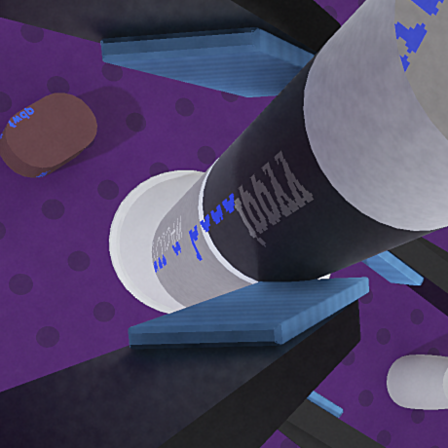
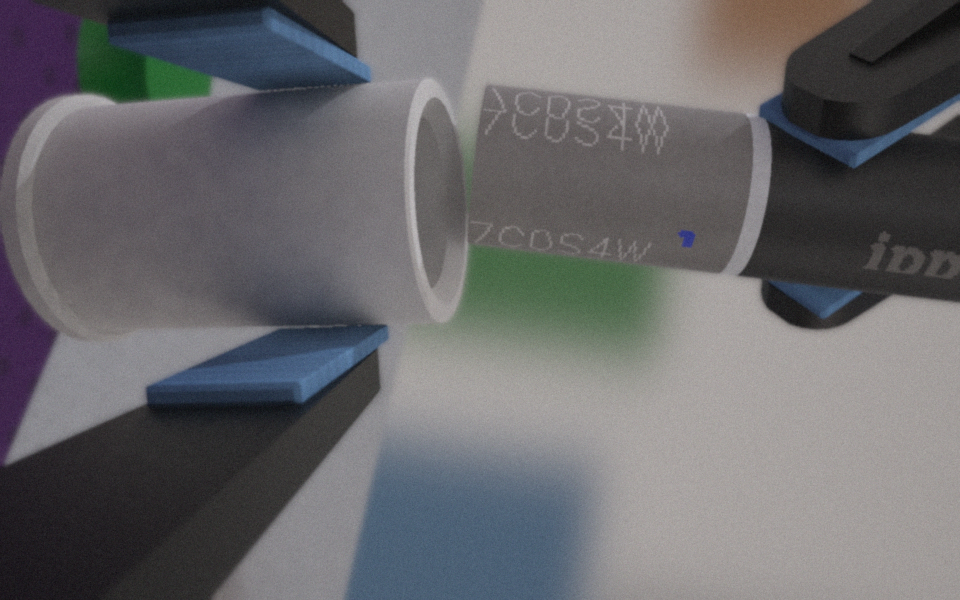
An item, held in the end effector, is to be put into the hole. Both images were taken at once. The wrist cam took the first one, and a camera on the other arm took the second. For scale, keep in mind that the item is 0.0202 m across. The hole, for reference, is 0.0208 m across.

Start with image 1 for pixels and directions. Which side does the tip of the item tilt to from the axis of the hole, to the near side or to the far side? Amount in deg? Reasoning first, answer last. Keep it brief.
Tip at [216, 254]
50 mm back along its center line: [328, 177]
If it were straight, that would be at [342, 276]
The difference has a component of 25.9 px to the near side
At about 8.21 px/mm, that's 25.9 / 8.21 = 3.2 mm
Its back end leans asin(3.2 / 50) = 4° that way, so its tip points to the far side
Final answer: far side, 4°

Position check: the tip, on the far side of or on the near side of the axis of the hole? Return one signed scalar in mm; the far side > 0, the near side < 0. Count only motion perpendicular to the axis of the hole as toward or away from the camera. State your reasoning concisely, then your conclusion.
Image 1: tip at [216, 254], hole at [256, 253]
Image 2: tip at [477, 165], hole at [442, 202]
Let g be the gap along the axis, d the offset away from image 1's camera, and s the offset downward in image 1
s ≈ 1.2 mm
In image 1 it looks -6.4 mm out along the axis: 0.32 g + 0.95 d - 0.01 s = -6.4
In image 2 it looks 4.7 mm out along the axis: 0.97 g - 0.22 d - 0.1 s = 4.7
Solving: g = 3.2 mm, d = -7.8 mm
Final answer: -7.8
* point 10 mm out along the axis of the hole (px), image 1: [276, 256]
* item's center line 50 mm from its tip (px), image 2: [875, 211]
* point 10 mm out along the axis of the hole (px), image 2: [525, 198]
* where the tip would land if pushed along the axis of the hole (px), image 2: [453, 166]
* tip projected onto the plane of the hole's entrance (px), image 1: [210, 253]

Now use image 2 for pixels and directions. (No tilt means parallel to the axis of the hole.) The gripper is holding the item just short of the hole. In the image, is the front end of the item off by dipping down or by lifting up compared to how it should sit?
up

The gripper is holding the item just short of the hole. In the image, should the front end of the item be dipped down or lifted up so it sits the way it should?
down
